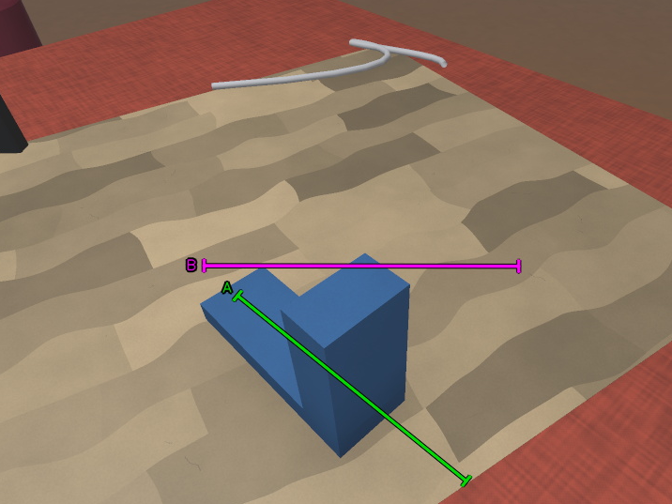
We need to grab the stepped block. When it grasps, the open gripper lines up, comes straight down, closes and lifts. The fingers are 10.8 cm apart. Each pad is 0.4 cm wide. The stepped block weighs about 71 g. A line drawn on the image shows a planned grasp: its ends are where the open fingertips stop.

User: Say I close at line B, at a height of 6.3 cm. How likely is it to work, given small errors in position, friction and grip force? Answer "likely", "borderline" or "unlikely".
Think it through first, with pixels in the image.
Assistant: Open fingertips: [204, 265] and [518, 266]
Way in: clear.
The fingers overlap it by 0.6 cm from their tips.
They meet a corner or a slope.
That's too steep for friction to hold.
Answer: unlikely
